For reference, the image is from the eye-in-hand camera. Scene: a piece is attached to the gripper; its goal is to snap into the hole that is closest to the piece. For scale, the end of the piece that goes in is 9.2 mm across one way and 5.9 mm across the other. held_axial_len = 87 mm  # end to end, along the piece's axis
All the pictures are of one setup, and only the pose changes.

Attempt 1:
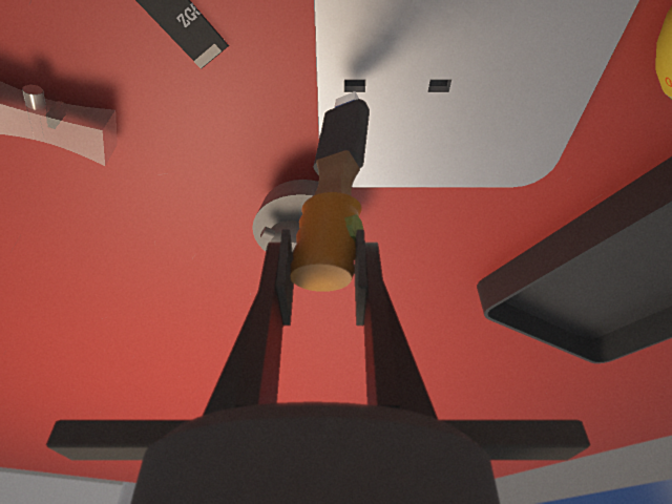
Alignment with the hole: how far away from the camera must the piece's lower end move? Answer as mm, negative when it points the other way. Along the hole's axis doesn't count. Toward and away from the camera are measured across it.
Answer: -0.2

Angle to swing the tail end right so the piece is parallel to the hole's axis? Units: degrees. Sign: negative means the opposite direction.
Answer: +7
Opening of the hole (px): (354, 85)
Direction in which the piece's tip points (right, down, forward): [0.12, -0.83, 0.55]
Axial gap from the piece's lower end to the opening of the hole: 11.3 mm

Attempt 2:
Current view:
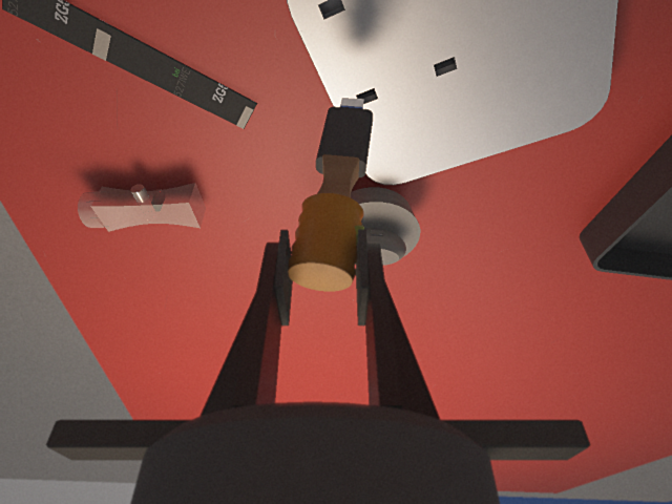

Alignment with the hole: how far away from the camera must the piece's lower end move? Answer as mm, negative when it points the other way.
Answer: +9.6

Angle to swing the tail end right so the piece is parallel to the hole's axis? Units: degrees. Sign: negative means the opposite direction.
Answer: +8
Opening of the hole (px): (366, 97)
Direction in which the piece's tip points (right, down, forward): [0.14, -0.81, 0.57]
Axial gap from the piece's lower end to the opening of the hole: 21.3 mm

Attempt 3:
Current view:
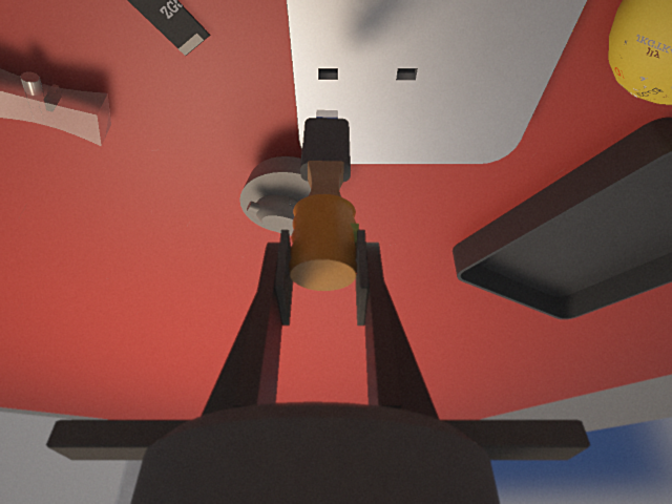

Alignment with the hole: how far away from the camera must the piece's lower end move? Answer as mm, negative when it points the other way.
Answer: -1.5

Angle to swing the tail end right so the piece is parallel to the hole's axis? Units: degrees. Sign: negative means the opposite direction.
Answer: 0
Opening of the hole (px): (328, 74)
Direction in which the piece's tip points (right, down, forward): [0.00, -0.77, 0.64]
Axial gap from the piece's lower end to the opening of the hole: 28.3 mm
